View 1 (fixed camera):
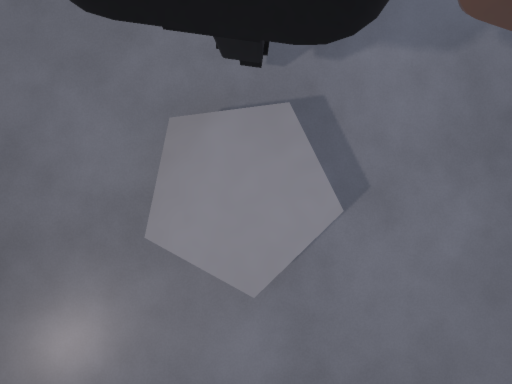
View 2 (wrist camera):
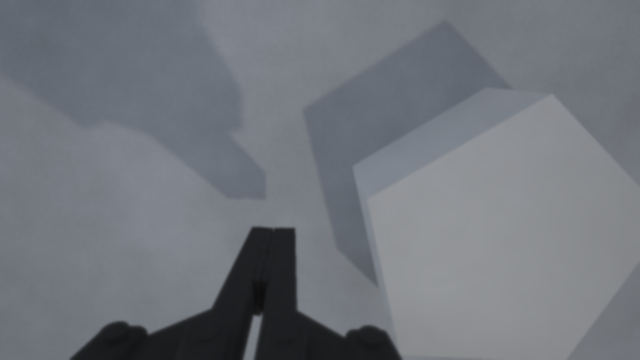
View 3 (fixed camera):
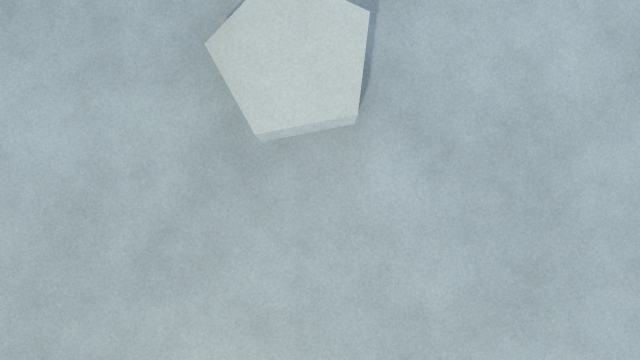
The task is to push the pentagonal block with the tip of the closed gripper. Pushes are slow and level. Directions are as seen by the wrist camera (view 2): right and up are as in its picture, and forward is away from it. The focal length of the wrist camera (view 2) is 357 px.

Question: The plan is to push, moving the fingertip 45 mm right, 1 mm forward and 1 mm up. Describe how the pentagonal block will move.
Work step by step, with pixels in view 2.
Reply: The push goes from (273, 242) to (416, 239).
In view 2, it goes mostly right.
The center of mass is at (481, 229). Projected to the push's height, it's at (487, 234).
The push's line passes through the center of mass.
Pushing right, through the center of mass, slides it with almost no turn.
Answer: It slides along with almost no turn.

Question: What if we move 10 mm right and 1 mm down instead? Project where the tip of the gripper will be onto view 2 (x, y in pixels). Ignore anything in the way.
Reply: (304, 246)

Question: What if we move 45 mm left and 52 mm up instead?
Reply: (130, 76)
